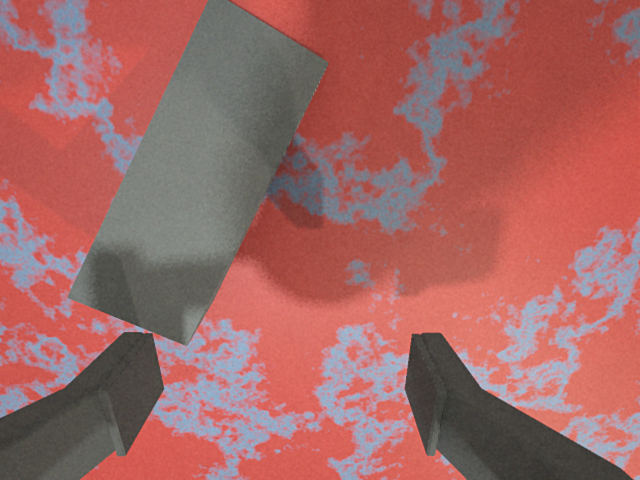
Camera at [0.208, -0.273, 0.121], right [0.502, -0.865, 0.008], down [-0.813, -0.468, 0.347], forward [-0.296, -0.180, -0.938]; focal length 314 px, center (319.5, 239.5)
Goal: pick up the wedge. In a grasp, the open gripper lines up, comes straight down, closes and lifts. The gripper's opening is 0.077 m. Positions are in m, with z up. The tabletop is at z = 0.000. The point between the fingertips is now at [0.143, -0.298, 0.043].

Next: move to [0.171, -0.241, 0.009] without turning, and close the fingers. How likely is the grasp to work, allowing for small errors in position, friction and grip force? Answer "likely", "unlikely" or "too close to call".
too close to call

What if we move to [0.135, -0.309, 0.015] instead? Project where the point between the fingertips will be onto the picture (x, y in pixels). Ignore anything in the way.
[306, 337]
